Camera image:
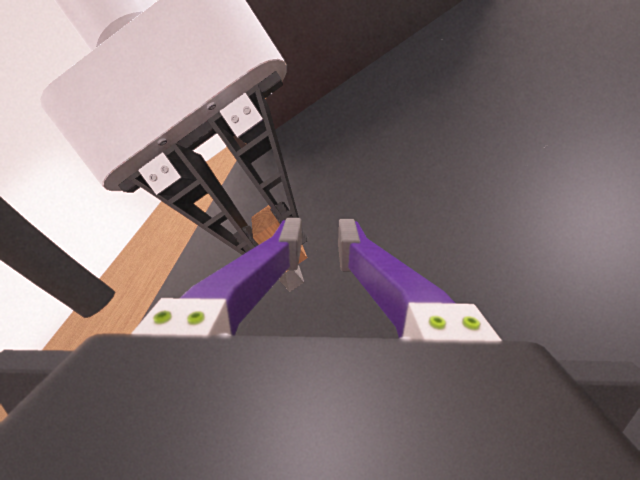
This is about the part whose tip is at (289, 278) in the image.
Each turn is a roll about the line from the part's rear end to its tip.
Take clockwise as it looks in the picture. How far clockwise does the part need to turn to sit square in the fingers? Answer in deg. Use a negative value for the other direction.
0
